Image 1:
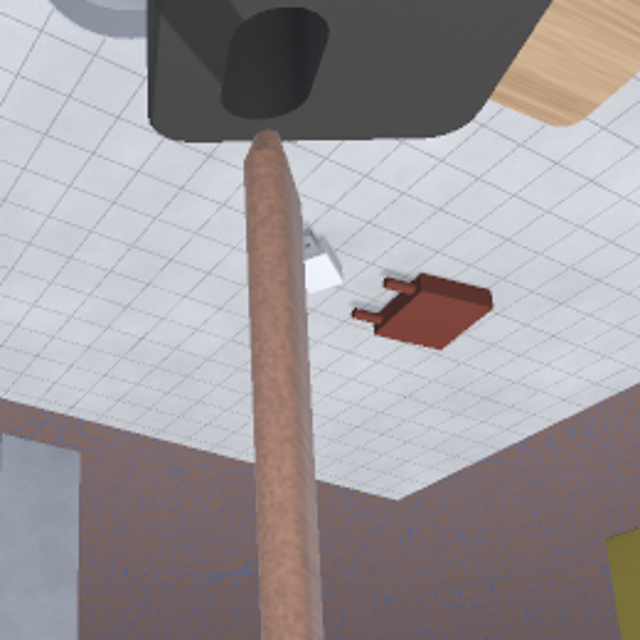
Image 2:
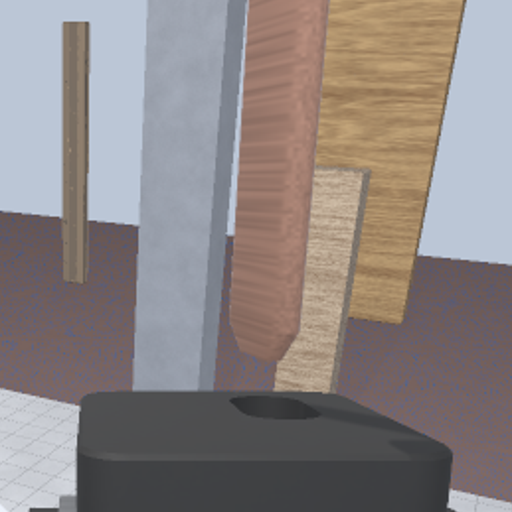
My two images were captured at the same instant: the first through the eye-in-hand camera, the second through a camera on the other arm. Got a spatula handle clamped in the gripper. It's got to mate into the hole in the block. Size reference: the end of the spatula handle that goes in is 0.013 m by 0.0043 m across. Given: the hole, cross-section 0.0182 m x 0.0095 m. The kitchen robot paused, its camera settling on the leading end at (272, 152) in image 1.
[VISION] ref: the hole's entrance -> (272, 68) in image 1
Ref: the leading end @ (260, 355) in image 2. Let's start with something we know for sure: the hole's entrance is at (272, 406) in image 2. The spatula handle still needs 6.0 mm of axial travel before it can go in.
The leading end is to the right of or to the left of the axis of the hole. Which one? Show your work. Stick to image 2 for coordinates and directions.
Leading end at (260, 355), hole at (272, 406)
Gap along the axis ≈ 6.0 mm
Pushed straight in, it lands at (258, 400)
Its miss has a component of 14.8 px to the left
Scale that way ≈ 7.86 px/mm
Offset = 14.8 / 7.86 = 1.9 mm
Final answer: Left

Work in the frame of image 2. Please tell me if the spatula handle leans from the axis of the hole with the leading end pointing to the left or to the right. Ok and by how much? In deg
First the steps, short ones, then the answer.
Leading end at (260, 355)
30 mm back along its center line: (279, 109)
If it were straight, that would be at (271, 113)
The difference has a component of 7.1 px to the right
At about 8.45 px/mm, that's 7.1 / 8.45 = 0.8 mm
Its tail end leans asin(0.8 / 30) = 2° that way, so its leading end points to the left
Final answer: Left, 2 deg

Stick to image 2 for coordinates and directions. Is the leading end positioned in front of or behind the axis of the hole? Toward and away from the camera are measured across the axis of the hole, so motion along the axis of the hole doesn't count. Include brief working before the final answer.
Image 2: leading end at (260, 355), hole at (272, 406)
Image 1: leading end at (272, 152), hole at (272, 68)
Let g be the gap along the axis, d the offset away from image 2's camera, and s the offset to the right in image 2
s ≈ -1.9 mm
In image 2 it looks 6.7 mm out along the axis: 0.99 g + 0.16 d = 6.7
In image 1 it looks -0.2 mm across the axis (right is positive): -0.39 d - 0.92 s = -0.2
Solving: g = 6.0 mm, d = 5.0 mm
Final answer: Behind

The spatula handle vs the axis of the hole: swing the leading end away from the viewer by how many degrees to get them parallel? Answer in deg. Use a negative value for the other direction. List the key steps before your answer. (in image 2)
If it were straight, the spatula handle would be seen about 84° from end-on
It's seen about 78° from end-on
Its tail end leans 84 - 78 = 6° toward the viewer, so its leading end points away from the viewer
Final answer: -6

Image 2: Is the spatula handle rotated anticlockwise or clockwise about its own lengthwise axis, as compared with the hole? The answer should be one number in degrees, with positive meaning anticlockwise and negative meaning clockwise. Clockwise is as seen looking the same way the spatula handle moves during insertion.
21

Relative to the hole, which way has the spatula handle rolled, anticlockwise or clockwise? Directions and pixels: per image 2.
Anticlockwise
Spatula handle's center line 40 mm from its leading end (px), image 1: (288, 514)
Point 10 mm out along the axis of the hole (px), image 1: (274, 162)
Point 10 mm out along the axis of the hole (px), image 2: (276, 327)
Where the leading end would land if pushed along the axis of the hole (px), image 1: (270, 98)

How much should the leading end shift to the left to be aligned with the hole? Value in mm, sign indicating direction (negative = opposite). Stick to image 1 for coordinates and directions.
-0.2
